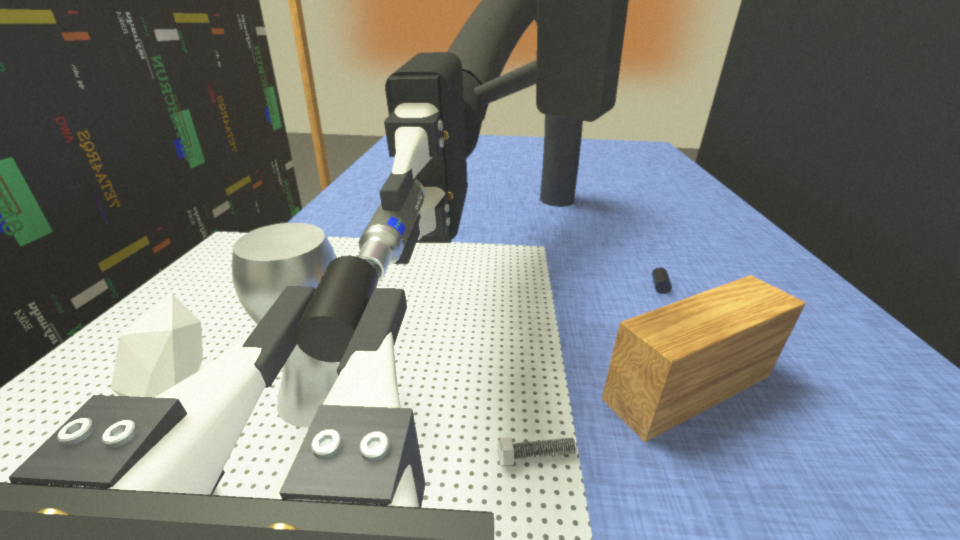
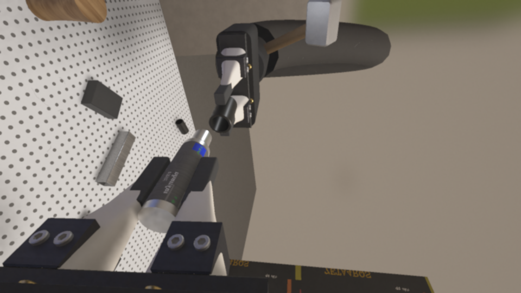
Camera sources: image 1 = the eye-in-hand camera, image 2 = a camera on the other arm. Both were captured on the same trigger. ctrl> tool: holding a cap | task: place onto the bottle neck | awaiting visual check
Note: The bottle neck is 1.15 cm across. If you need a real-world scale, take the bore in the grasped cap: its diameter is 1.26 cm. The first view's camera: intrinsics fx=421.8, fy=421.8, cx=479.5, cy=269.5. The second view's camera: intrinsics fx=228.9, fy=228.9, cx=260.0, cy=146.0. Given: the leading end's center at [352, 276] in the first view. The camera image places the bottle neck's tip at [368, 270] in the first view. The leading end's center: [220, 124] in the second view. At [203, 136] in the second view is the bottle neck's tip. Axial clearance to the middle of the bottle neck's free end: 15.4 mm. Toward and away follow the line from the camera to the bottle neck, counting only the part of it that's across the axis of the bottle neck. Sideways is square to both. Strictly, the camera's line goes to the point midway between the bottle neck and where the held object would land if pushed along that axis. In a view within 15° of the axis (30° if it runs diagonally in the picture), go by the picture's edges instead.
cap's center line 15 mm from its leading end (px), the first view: [340, 307]
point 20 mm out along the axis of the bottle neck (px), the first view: [350, 305]
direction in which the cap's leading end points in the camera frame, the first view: [-0.02, -0.56, 0.83]
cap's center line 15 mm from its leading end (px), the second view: [224, 113]
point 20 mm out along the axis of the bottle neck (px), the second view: [210, 122]
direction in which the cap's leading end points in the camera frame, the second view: [-0.07, 0.63, -0.77]
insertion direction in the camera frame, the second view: [-0.07, 0.56, -0.83]
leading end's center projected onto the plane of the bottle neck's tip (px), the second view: [214, 135]
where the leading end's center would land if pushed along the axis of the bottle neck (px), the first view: [366, 250]

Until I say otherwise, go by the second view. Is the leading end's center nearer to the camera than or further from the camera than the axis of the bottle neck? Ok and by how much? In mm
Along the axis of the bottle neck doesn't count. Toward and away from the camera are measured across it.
4.7 mm nearer

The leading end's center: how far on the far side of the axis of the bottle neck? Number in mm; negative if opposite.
-4.7

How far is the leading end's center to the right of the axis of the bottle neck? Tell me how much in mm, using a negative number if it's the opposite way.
6.4

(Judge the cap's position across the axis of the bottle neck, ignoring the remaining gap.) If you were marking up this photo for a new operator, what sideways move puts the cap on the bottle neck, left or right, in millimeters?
Left, 6.4 mm

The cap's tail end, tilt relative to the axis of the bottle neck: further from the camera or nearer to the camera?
nearer

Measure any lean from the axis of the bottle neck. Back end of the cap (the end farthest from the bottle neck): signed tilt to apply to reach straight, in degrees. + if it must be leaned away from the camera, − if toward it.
5°

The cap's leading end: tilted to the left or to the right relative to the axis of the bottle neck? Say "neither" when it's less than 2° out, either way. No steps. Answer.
right

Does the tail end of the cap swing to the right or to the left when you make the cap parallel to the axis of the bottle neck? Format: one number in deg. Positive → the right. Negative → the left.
3

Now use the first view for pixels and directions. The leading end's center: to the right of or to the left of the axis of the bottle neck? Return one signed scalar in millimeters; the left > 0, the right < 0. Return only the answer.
3.6

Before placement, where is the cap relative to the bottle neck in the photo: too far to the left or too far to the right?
It's too far to the left.
